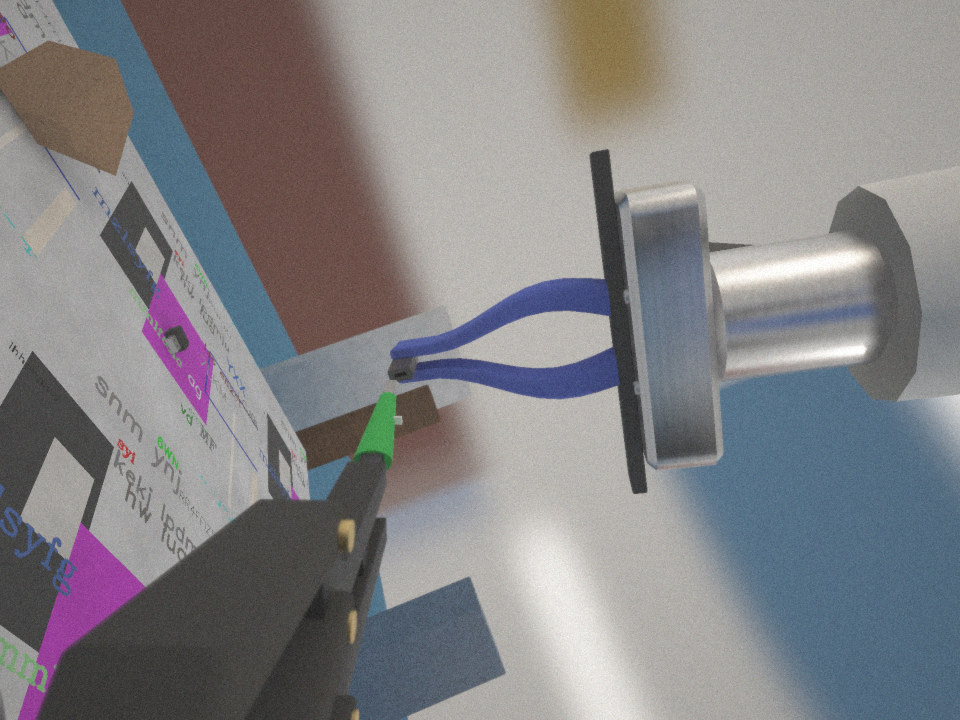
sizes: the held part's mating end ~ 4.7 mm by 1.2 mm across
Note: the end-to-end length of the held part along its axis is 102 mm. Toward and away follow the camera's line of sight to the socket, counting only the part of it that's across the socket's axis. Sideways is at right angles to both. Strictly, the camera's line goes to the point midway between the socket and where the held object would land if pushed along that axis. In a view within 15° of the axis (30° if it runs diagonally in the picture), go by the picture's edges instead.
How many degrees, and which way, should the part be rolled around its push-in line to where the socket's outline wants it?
15° counterclockwise.
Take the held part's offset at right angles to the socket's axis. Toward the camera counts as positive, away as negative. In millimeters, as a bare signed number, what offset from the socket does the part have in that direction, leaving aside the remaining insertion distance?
-1
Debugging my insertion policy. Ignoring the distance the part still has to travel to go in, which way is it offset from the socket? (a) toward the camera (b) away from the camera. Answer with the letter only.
b
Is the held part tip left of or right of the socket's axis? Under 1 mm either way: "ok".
left
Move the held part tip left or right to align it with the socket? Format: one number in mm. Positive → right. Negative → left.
2
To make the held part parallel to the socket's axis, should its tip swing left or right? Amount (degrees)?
3° right
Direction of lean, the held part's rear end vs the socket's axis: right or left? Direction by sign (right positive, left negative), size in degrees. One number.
3
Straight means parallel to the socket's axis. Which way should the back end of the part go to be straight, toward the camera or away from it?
Toward the camera, by 3°.
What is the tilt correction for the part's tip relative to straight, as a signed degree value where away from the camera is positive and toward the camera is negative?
+3°
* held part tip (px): (391, 381)
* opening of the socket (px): (400, 374)
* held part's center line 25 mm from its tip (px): (384, 410)
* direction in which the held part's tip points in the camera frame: [-0.05, -0.34, 0.94]
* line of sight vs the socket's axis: 18°
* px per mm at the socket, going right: 2.7
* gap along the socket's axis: 7 mm
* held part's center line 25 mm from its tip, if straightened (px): (382, 404)
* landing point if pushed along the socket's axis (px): (394, 376)
